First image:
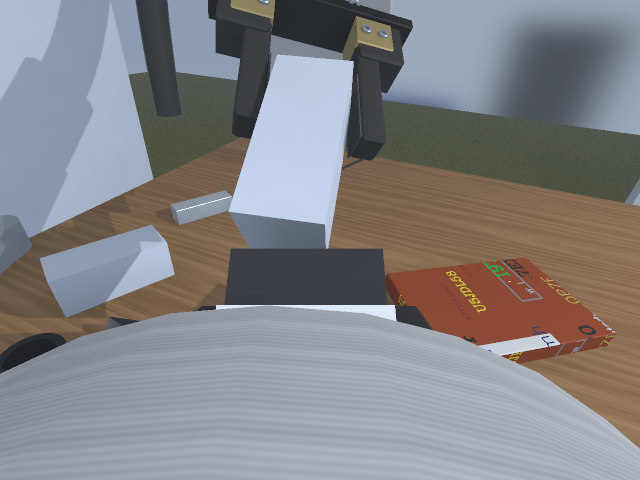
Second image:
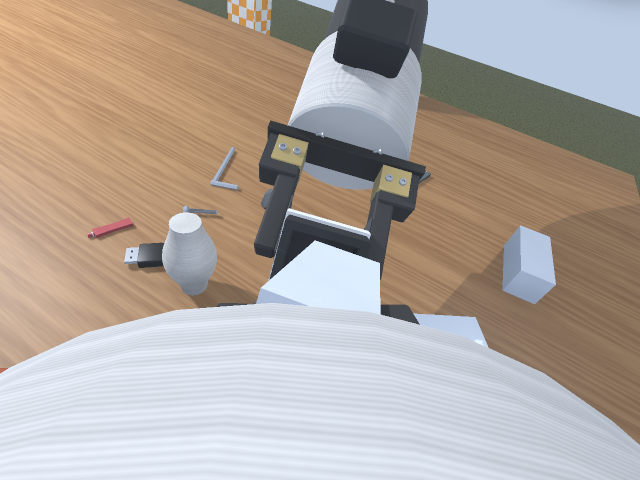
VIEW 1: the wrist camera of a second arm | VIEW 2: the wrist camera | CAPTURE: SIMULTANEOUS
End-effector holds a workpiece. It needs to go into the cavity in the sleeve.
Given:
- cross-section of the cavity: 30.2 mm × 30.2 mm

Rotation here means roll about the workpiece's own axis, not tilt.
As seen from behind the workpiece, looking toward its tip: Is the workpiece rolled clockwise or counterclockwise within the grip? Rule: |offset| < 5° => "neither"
clockwise
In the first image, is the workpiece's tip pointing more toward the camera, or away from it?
toward
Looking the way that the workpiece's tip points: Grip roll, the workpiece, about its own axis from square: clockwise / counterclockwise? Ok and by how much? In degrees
clockwise, 18°
